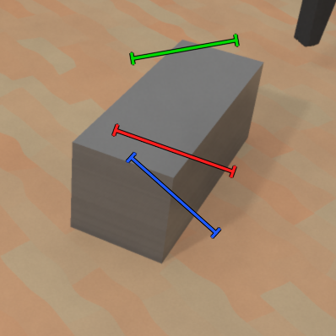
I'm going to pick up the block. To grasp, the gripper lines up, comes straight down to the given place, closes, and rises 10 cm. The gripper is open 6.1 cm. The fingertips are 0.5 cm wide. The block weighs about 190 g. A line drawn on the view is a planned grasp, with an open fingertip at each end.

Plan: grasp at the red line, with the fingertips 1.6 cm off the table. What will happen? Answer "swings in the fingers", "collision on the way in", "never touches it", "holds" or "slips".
holds
